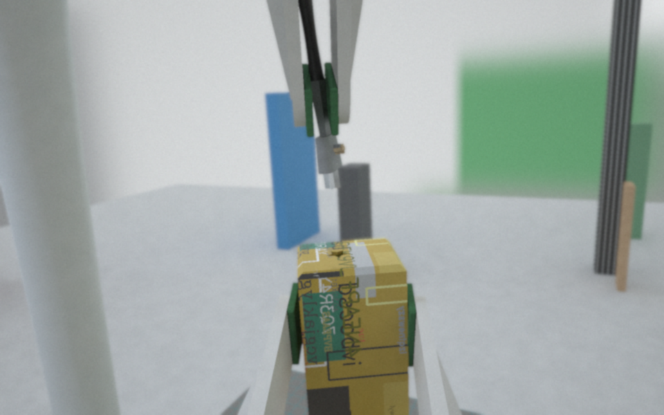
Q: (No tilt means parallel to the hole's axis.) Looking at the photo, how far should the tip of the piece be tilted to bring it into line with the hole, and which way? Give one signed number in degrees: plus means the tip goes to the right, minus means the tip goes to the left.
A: -5°

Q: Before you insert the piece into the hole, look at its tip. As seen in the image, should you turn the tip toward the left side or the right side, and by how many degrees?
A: The left side, 5 degrees

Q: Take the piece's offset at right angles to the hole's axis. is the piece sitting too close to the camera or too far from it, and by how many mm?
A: too far from the camera, 6 mm

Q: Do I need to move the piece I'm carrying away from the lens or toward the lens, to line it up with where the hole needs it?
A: I need to move it toward the lens.

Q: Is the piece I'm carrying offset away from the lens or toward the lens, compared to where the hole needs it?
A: It's offset away from the lens.
